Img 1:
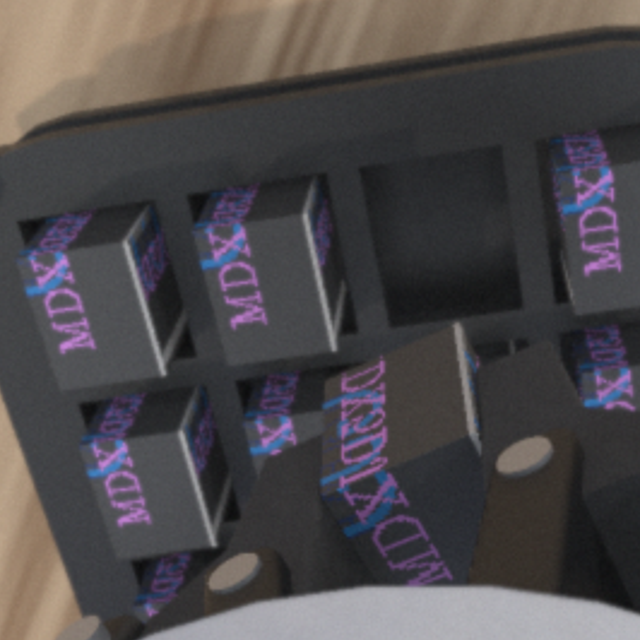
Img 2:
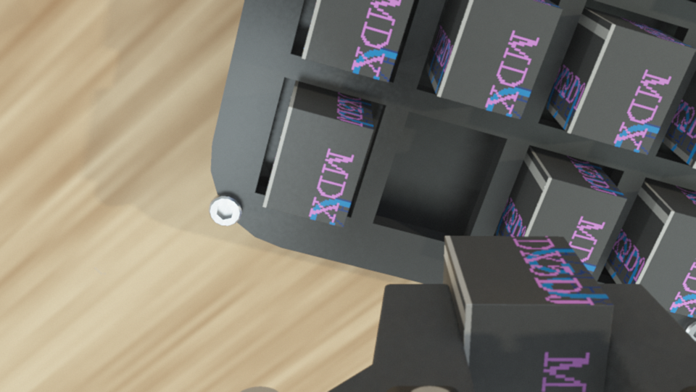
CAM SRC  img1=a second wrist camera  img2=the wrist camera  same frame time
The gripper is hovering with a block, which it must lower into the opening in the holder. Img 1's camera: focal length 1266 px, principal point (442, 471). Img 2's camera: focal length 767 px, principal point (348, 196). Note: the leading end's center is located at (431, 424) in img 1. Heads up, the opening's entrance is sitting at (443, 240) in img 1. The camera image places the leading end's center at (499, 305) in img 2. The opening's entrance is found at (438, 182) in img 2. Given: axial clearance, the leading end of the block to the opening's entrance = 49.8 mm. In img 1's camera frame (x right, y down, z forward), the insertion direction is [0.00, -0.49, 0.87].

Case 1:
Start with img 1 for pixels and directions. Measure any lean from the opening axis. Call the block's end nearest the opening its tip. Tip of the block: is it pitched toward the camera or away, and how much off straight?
Toward, 5°
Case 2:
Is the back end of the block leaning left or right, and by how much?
Right, 3°
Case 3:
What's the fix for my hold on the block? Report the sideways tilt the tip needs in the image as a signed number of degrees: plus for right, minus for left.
3°
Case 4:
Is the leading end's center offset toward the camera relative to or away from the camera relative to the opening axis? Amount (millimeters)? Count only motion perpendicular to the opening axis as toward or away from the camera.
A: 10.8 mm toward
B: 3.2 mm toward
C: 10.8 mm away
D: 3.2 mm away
D
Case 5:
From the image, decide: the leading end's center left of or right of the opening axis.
Left
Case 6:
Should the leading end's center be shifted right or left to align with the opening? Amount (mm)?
1.4 mm right
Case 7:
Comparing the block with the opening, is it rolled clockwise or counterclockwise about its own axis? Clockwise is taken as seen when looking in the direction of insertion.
Counterclockwise
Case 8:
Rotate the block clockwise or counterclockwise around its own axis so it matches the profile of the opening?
Clockwise
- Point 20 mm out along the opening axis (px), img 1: (444, 293)
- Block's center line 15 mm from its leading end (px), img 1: (439, 507)
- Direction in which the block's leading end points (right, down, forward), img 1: [-0.06, -0.56, 0.83]
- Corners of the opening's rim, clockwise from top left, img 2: (409, 111), (507, 138), (465, 247), (372, 223)
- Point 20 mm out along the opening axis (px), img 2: (451, 225)
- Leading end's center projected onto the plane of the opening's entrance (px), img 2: (452, 171)
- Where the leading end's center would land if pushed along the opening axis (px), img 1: (433, 261)
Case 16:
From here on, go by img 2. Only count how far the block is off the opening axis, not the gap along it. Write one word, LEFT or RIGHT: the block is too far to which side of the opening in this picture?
RIGHT
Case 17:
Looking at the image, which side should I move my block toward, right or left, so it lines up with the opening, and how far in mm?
Left, 3.2 mm
